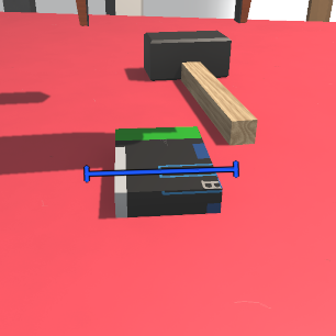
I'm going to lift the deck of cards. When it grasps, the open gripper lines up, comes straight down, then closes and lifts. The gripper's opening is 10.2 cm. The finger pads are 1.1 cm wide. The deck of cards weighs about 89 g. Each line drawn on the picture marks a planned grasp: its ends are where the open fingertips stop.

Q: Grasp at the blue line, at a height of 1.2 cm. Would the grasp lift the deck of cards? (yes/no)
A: yes
